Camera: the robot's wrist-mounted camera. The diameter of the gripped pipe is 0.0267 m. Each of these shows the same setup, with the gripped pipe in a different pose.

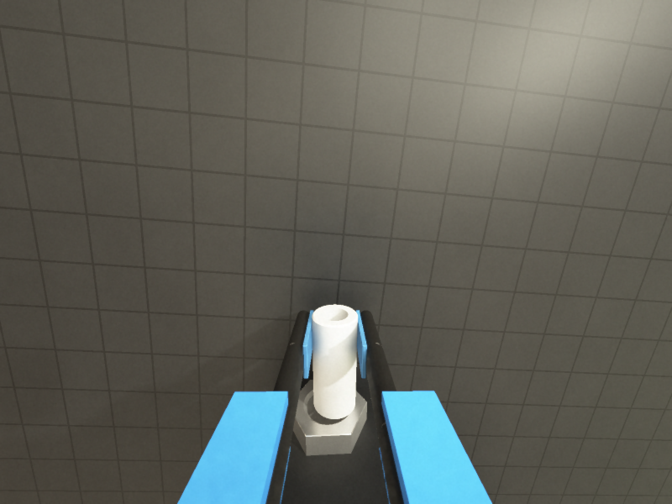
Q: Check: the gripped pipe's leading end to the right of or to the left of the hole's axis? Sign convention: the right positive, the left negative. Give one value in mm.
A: +4.2

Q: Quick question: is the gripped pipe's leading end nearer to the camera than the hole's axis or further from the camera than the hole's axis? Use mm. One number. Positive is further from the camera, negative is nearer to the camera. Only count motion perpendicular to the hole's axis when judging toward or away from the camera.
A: +1.4

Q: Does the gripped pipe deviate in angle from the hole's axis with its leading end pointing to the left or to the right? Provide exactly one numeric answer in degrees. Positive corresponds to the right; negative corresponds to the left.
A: 0

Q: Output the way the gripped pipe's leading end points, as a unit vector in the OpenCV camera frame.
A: [0.00, 0.97, 0.24]

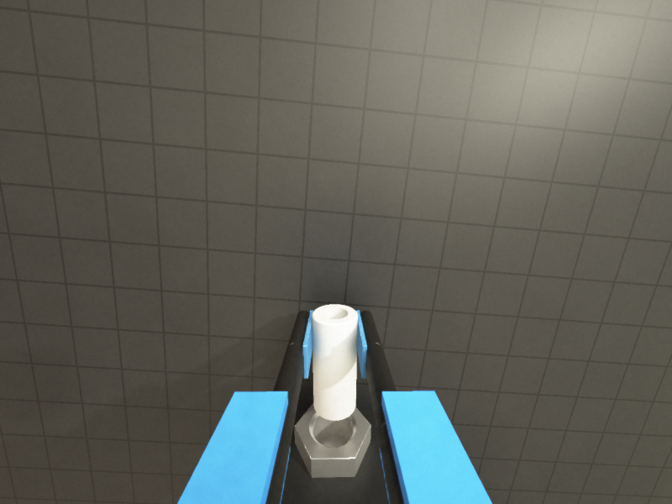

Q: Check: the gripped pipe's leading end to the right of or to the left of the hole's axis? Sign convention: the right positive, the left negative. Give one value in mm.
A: +1.2

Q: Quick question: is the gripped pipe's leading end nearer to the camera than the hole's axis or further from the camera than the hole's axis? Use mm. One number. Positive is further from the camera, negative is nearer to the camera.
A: -1.6

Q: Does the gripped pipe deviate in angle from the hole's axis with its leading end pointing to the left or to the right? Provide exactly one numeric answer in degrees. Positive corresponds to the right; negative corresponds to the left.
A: 0

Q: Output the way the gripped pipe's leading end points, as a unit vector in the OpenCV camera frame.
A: [0.00, 0.98, 0.20]
